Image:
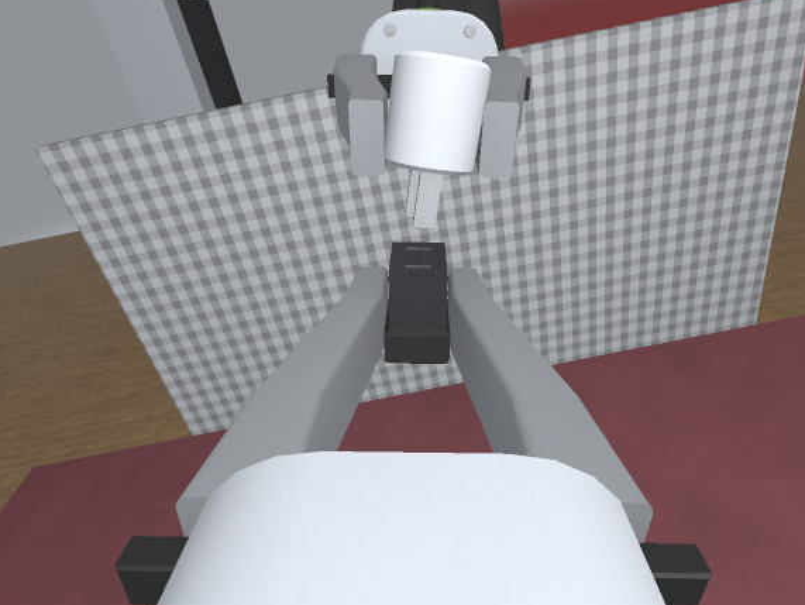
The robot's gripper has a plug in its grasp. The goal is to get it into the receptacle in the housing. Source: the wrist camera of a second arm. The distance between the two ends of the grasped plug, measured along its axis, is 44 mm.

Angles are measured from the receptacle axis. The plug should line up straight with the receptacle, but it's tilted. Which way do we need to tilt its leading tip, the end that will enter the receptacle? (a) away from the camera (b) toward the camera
a
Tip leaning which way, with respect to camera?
Toward the camera.
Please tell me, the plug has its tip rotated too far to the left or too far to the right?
Too far to the left.
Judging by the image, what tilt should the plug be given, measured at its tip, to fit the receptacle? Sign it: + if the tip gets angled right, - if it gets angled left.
8°
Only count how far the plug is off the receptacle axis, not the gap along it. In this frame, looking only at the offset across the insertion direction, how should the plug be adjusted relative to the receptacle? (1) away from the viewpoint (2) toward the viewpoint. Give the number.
2
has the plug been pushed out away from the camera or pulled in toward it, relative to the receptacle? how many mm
pushed out away from the camera, 2.2 mm
